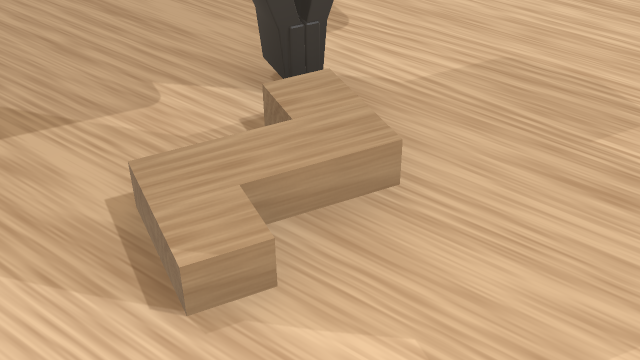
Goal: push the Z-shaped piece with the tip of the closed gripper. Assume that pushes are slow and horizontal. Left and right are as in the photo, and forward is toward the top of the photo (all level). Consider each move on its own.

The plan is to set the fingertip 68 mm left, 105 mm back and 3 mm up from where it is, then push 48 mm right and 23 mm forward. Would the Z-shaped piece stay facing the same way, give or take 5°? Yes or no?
Yes

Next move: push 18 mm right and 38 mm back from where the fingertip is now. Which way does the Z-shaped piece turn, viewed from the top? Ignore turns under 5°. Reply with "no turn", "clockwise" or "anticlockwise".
clockwise

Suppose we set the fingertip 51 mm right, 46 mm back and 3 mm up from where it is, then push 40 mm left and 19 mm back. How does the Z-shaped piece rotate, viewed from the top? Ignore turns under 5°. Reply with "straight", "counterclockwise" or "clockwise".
straight
